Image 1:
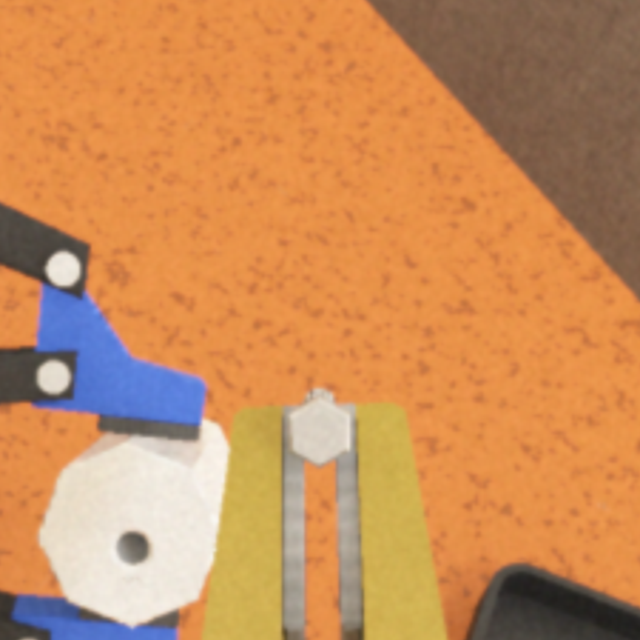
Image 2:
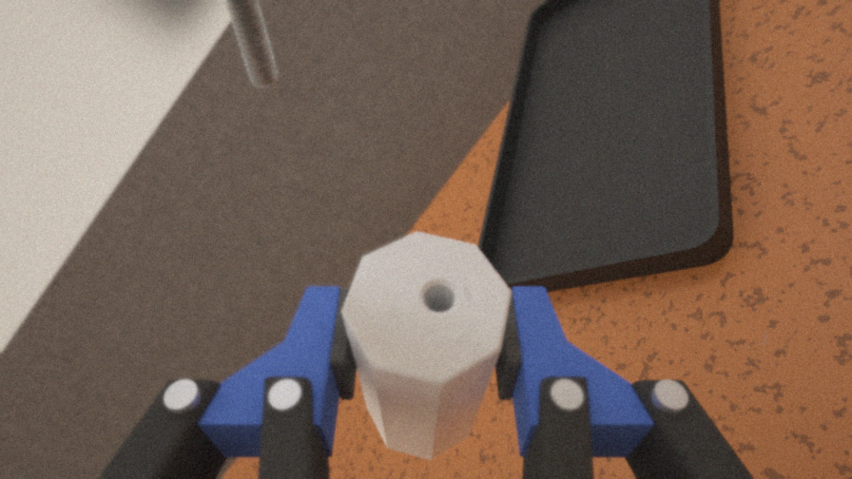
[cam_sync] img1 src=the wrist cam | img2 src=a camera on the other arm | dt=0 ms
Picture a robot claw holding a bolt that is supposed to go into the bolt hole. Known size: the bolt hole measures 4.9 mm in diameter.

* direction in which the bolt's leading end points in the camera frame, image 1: [0.10, -0.20, 0.97]
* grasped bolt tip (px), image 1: (318, 404)
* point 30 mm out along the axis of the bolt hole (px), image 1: (99, 601)
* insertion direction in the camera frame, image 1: [0.10, -0.20, 0.97]
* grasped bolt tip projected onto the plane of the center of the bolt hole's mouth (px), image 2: (294, 180)
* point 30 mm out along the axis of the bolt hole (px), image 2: (451, 161)
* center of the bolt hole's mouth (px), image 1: (132, 549)
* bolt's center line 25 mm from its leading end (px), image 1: (319, 430)
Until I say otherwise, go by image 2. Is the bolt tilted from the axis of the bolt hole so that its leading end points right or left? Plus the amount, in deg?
0.0°
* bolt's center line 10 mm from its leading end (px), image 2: (245, 14)
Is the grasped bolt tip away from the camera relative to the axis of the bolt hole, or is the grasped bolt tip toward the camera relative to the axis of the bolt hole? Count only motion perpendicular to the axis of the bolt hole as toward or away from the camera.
away
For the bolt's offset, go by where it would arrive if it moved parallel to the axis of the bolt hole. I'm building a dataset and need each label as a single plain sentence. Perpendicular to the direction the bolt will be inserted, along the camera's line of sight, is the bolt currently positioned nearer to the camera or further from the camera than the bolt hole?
It is positioned further from the camera.
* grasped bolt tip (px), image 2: (265, 79)
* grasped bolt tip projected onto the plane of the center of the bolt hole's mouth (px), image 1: (318, 387)
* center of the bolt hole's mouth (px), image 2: (439, 296)
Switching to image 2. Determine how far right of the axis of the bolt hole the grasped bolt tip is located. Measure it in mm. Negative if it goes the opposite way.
-21
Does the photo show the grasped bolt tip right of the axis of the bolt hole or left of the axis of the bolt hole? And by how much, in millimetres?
left, 21 mm
